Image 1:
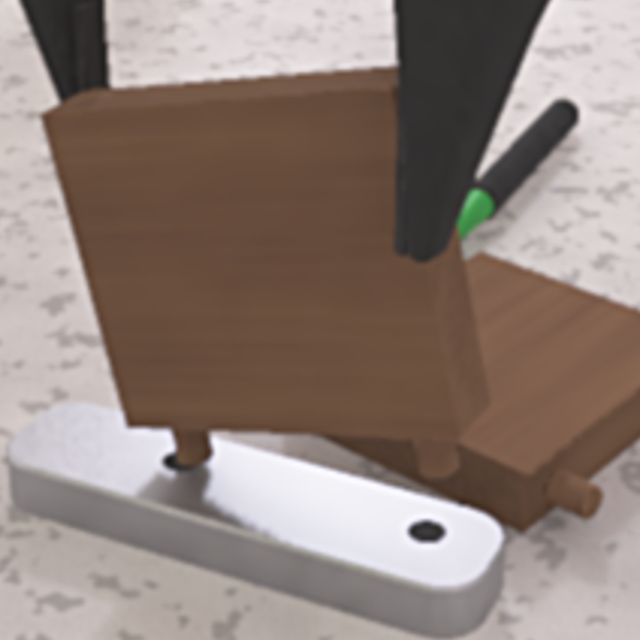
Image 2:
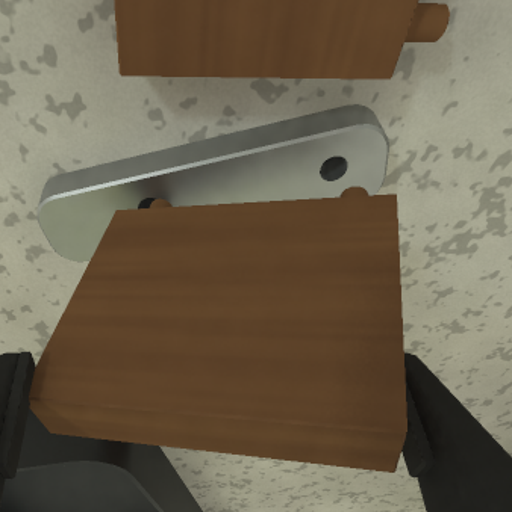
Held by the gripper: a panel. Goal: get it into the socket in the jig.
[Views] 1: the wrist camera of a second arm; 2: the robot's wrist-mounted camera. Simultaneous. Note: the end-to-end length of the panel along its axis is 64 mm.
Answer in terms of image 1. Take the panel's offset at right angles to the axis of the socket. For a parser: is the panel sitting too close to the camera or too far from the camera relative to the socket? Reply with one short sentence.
It is too close to the camera.
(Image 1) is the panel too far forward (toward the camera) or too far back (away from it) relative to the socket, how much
too far forward, 1.1 mm
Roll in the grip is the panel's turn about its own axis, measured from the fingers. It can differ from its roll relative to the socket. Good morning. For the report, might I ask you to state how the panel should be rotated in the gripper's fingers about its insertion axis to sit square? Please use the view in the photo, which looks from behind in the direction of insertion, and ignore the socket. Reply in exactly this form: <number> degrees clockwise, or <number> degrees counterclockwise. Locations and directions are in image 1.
14 degrees clockwise
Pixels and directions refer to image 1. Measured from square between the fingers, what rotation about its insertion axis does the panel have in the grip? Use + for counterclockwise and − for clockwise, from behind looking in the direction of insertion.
14°
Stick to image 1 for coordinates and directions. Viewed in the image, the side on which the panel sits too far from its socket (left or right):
Right
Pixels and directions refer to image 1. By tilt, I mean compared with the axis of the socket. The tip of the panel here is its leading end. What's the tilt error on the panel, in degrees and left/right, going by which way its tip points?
12° right
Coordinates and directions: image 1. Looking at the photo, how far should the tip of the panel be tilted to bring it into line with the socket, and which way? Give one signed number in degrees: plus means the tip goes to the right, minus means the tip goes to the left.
-12°
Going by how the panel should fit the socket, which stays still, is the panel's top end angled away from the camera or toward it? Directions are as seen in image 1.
The top end is angled 9 degrees away from the camera.
